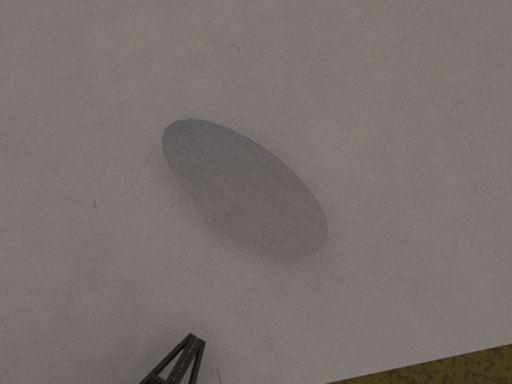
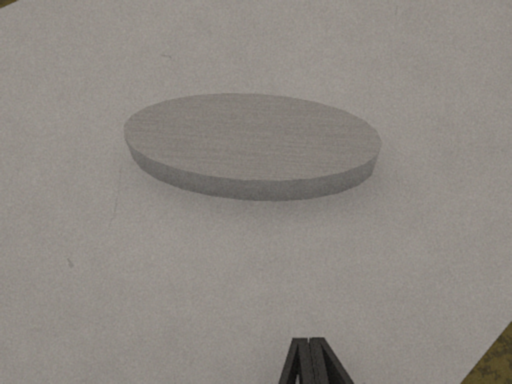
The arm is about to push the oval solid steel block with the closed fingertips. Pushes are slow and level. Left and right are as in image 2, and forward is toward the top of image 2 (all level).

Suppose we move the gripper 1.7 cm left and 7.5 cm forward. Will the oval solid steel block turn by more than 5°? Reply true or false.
false

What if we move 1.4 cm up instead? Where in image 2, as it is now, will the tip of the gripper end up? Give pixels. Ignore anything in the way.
[311, 337]
